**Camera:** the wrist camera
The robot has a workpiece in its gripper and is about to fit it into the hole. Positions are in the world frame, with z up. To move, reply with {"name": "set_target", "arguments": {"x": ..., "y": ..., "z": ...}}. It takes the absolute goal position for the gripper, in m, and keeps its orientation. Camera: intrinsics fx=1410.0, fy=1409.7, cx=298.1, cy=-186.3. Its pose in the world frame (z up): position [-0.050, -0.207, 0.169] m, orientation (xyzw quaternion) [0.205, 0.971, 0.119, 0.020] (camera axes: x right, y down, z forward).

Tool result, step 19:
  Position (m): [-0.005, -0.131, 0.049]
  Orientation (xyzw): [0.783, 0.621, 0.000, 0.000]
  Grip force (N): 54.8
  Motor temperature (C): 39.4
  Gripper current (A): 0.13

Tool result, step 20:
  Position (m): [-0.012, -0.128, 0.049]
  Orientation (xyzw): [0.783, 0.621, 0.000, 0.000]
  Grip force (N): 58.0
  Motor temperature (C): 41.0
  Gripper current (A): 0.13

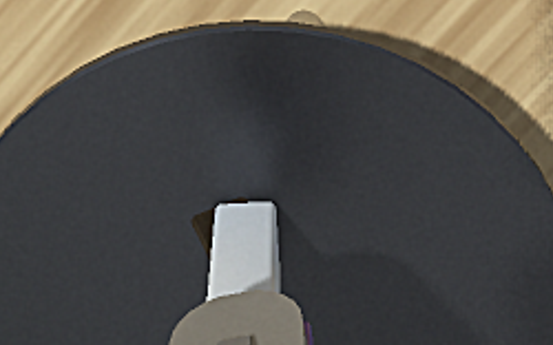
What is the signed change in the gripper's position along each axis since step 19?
[-0.007, 0.003, 0.000]
